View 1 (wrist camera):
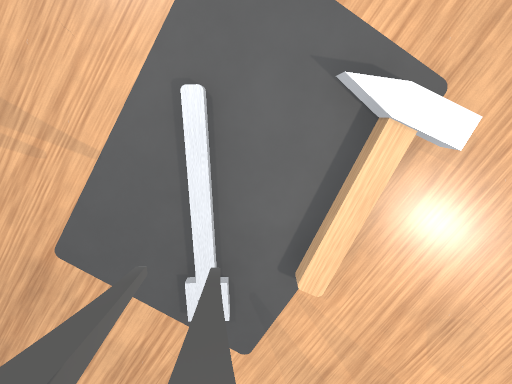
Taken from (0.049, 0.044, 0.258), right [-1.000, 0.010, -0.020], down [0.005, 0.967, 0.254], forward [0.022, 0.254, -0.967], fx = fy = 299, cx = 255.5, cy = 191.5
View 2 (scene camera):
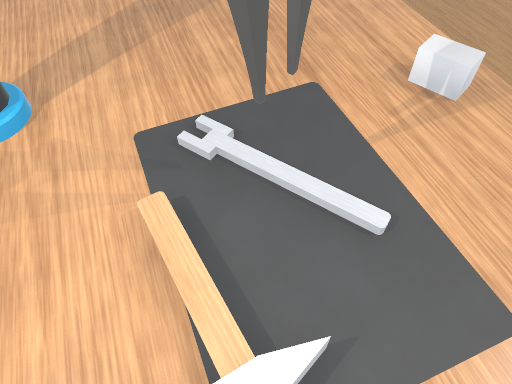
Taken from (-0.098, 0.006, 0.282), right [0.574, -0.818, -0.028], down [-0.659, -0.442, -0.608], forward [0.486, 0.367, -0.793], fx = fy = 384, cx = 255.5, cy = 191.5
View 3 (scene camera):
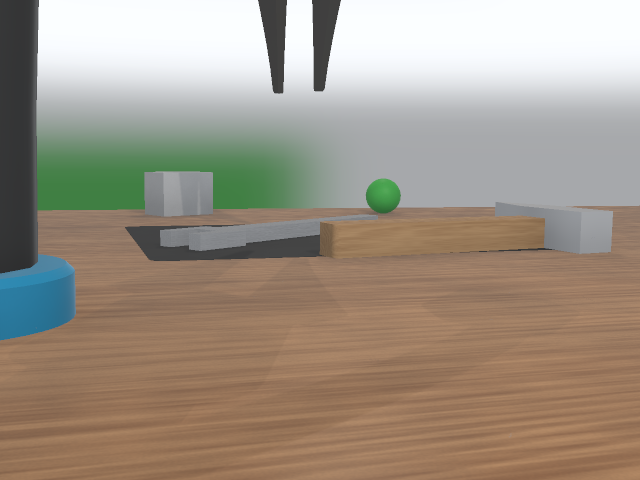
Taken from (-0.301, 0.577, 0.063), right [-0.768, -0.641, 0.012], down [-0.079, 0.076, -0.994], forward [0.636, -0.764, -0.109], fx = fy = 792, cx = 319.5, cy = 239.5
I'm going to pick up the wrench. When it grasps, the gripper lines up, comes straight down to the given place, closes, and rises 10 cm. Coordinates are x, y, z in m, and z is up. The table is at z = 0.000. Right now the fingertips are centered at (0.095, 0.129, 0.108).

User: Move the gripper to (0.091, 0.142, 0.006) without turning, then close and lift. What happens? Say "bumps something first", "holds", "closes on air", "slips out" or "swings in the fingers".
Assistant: bumps something first

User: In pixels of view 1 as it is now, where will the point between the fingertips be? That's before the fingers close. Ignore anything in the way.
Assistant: (215, 226)

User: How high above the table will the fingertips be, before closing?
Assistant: 0.006 m
